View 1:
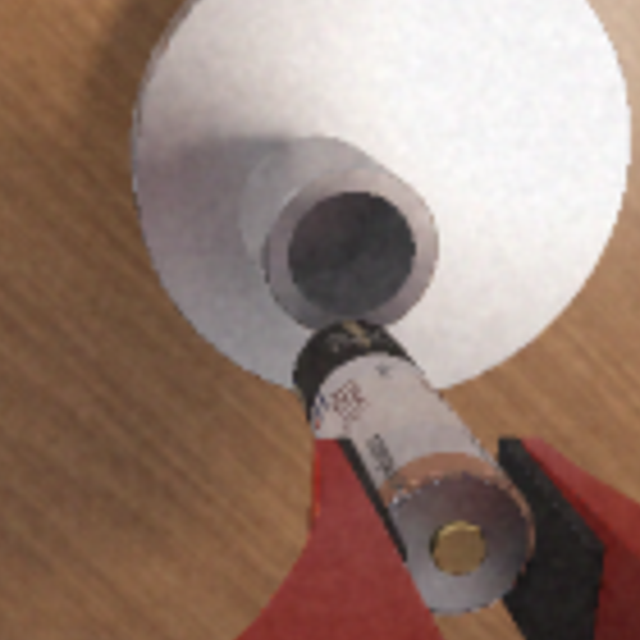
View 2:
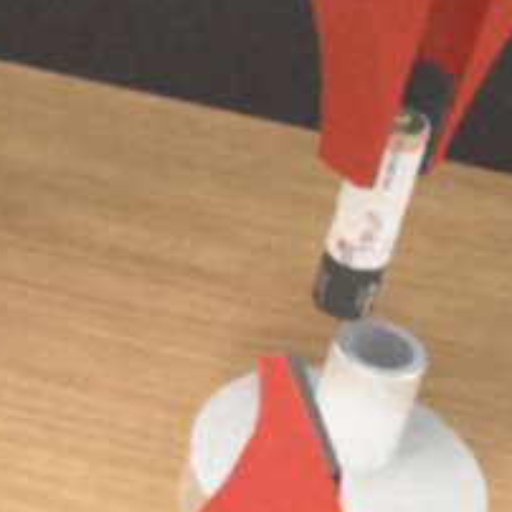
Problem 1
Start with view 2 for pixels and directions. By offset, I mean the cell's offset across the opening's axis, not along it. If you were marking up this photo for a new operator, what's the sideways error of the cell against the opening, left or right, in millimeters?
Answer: Left, 12 mm
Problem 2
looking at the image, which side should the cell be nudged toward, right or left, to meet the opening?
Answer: right
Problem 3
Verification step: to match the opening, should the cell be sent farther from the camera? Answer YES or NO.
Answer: NO
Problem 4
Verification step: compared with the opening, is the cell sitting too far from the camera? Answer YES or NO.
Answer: YES
